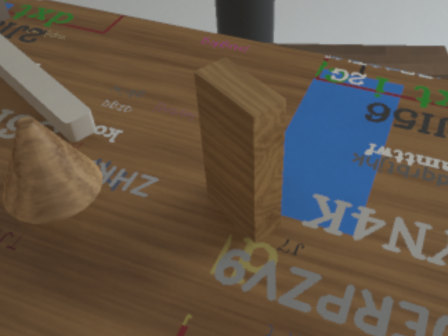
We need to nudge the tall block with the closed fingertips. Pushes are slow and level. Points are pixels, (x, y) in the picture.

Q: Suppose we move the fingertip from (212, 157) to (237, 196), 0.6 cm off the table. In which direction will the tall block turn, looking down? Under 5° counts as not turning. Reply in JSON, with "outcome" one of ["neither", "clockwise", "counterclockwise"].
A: {"outcome": "neither"}
